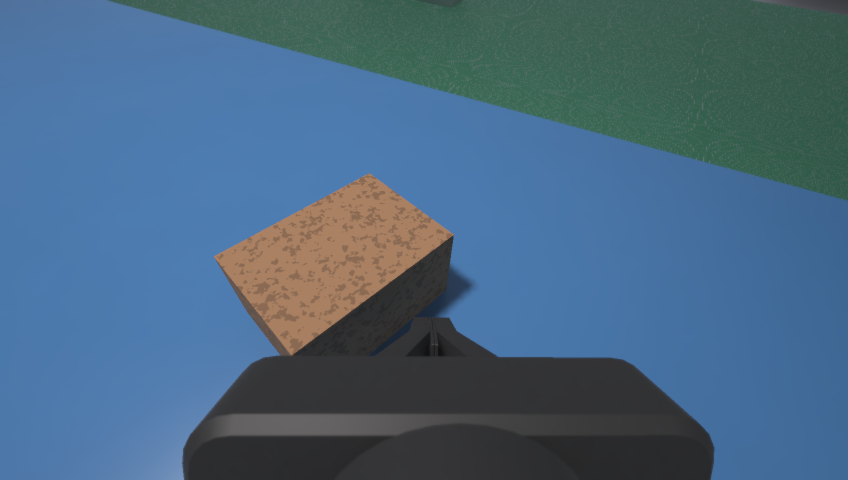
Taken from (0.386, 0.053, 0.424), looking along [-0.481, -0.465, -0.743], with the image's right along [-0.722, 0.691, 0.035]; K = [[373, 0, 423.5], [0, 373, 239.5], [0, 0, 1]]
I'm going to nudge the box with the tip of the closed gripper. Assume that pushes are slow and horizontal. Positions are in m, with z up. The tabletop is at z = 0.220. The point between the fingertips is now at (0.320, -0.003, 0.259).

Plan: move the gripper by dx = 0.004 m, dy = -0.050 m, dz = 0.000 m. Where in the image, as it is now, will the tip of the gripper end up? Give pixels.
(360, 278)

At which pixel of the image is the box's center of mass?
(344, 275)

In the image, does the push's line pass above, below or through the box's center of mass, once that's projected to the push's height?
Through it

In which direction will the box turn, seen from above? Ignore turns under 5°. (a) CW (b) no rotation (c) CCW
b
